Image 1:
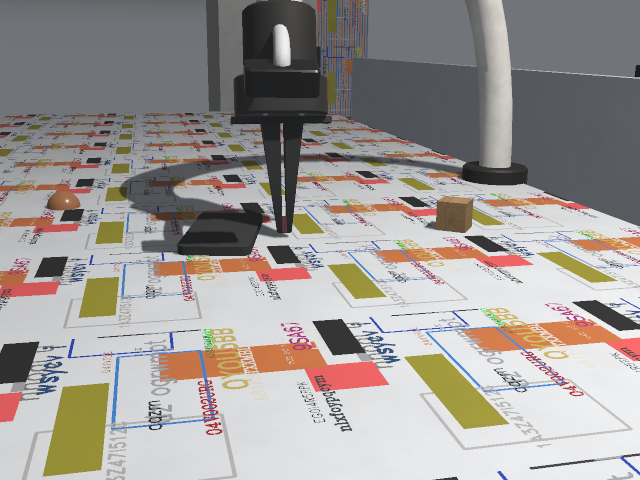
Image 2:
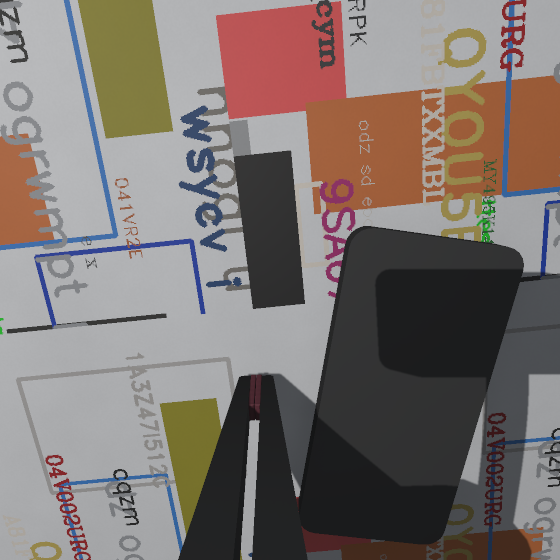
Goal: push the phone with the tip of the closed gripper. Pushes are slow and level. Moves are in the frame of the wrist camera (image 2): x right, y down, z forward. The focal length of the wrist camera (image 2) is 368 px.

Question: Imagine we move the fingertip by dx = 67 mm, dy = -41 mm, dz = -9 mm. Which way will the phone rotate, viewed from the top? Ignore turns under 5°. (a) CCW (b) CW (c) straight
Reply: b
